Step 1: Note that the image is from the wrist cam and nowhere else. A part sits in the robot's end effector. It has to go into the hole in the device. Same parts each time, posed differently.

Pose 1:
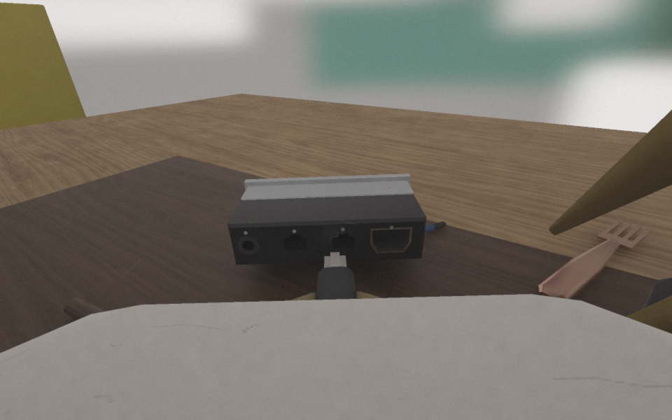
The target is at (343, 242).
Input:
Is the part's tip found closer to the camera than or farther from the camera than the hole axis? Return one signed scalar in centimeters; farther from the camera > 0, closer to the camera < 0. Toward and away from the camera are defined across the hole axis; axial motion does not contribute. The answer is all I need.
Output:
0.75
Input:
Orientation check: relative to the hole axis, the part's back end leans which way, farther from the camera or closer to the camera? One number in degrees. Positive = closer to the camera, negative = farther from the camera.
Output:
6
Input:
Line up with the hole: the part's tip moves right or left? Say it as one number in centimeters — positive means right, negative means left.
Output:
0.49
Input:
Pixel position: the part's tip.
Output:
(335, 260)
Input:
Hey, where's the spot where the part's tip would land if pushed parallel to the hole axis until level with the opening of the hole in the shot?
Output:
(335, 253)

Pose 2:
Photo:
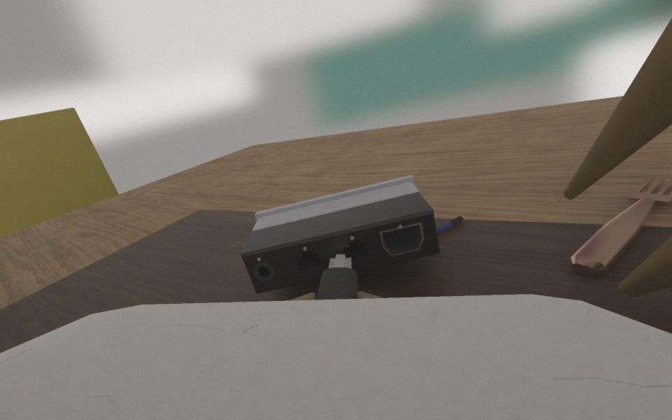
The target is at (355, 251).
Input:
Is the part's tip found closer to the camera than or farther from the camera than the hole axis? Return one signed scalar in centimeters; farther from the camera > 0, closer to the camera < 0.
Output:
0.52
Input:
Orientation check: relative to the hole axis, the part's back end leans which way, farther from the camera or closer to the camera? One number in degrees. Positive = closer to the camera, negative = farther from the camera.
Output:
4
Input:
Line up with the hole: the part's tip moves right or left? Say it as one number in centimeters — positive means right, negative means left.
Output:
0.86
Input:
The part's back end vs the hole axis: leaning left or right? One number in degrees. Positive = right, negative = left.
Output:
-5
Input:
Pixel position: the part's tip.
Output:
(341, 263)
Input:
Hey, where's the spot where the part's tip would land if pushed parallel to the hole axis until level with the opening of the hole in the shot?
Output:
(341, 260)
